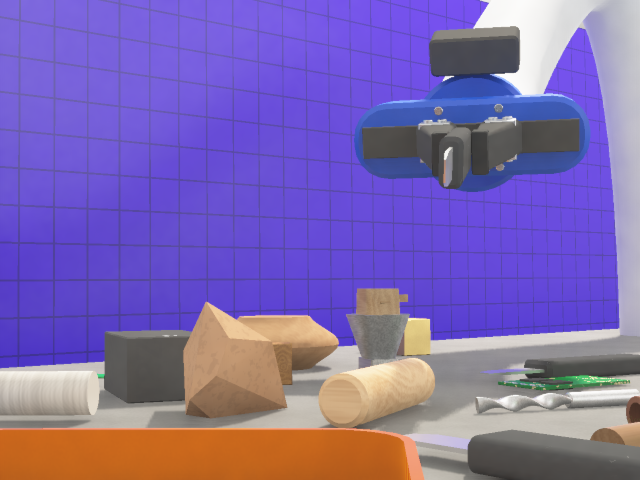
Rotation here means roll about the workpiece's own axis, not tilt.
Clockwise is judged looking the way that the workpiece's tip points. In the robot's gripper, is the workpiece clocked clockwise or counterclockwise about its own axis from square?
Counterclockwise

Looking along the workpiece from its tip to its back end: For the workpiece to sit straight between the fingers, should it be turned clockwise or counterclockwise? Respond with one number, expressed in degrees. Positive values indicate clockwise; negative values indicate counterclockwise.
-3
